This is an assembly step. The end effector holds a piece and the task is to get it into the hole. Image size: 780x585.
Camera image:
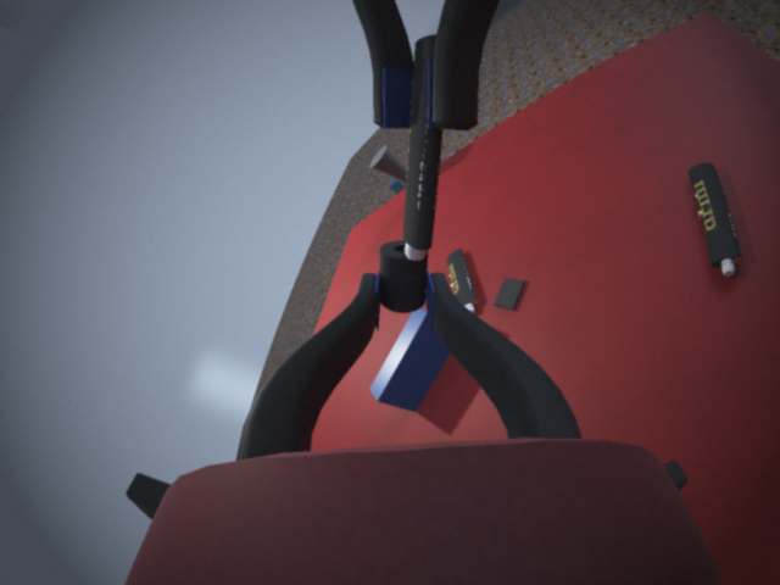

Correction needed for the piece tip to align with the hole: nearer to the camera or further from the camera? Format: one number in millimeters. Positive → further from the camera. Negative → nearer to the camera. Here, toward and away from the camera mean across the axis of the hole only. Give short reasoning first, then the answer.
Leading end at (415,257), hole at (403,248)
Gap along the axis ≈ 0.7 mm
Pushed straight in, it lands at (415,258)
Its miss has a component of 10.1 px nearer to the camera
Scale that way ≈ 1.05 px/mm
Offset = 10.1 / 1.05 = 9.6 mm
Final answer: +9.6

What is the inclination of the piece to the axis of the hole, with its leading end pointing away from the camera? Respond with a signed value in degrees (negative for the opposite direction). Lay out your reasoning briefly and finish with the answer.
If it were straight, the piece would be seen about 67° from end-on
It's seen about 68° from end-on
Its rear end leans 68 - 67 = 1° further from the camera, so its leading end points nearer to the camera
Final answer: -1

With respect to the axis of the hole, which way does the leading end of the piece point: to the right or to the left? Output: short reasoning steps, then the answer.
Leading end at (415,257)
50 mm back along its center line: (427,109)
If it were straight, that would be at (418,109)
The difference has a component of 9.0 px to the right
At about 3.26 px/mm, that's 9.0 / 3.26 = 2.8 mm
Its rear end leans asin(2.8 / 50) = 3° that way, so its leading end points to the left
Final answer: Left
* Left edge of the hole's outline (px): (393,248)
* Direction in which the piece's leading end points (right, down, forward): [-0.05, 0.87, 0.48]
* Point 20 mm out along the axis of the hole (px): (404,196)
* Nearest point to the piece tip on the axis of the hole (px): (403,246)
